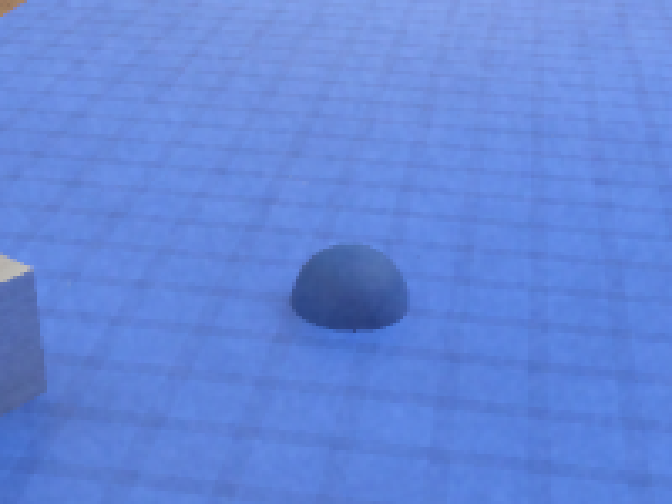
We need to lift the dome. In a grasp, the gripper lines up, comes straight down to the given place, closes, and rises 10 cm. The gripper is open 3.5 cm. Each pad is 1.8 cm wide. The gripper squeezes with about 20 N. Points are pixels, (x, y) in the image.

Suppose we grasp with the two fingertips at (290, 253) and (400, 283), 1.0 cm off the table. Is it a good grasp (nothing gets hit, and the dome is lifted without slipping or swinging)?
No.
